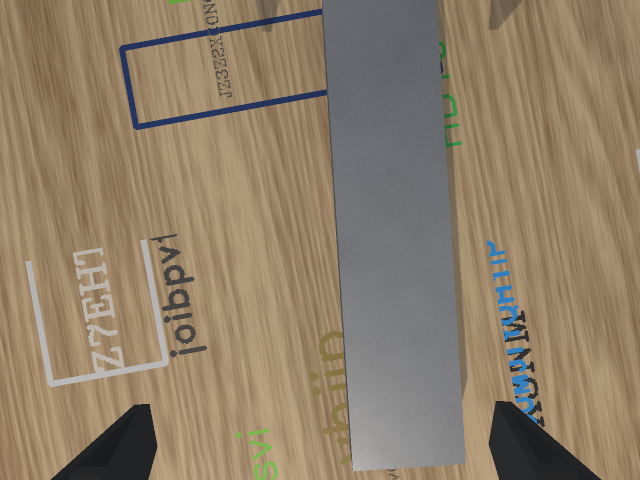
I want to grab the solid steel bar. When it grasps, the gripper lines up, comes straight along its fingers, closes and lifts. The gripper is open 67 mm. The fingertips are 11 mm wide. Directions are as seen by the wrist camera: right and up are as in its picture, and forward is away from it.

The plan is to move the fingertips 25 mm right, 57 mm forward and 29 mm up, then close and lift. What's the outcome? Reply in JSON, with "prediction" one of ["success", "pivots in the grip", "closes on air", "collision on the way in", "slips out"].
{"prediction": "closes on air"}

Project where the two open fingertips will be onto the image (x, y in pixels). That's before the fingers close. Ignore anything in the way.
(294, 264) and (514, 263)
